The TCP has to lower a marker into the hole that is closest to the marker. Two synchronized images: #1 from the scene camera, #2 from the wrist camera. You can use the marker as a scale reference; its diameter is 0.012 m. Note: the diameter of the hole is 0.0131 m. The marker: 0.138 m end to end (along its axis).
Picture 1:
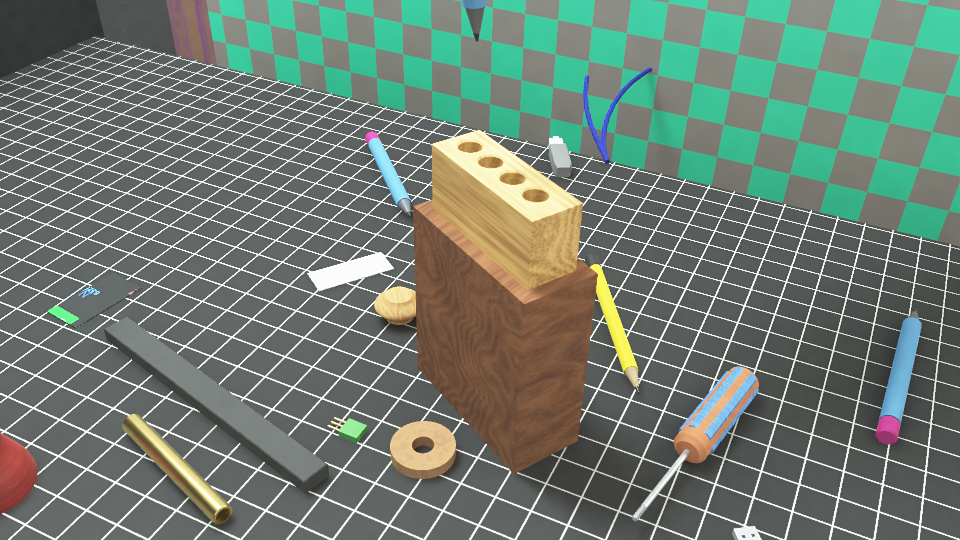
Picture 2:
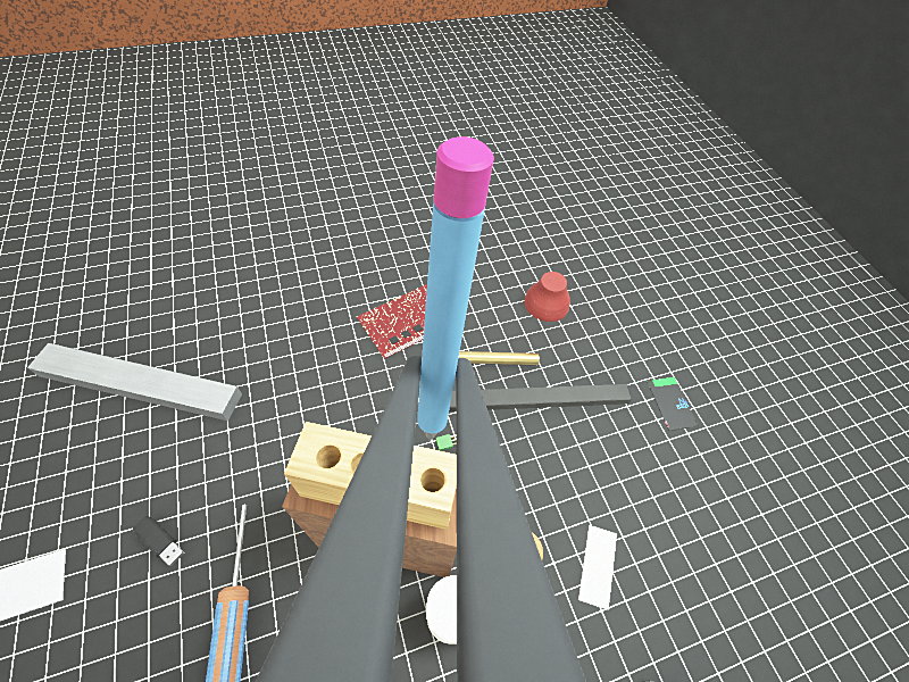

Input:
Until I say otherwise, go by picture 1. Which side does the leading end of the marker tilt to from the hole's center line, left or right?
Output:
right
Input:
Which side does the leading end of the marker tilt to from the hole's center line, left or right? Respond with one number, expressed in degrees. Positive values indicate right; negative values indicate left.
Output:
+4
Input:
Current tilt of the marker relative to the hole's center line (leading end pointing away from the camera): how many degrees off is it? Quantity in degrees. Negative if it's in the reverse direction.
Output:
+1
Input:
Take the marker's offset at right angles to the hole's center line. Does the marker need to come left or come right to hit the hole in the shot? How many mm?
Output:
Left, 3 mm
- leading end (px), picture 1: (476, 41)
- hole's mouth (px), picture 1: (470, 146)
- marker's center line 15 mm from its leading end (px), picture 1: (475, 11)
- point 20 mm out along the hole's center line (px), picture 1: (470, 111)
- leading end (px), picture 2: (429, 440)
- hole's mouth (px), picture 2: (432, 479)
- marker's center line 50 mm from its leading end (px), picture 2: (437, 377)
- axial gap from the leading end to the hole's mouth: 58 mm
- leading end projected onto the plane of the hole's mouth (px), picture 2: (428, 482)
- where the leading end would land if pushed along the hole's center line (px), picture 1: (475, 146)
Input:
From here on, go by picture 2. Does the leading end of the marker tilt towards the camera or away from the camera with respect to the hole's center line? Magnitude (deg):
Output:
towards, 3°
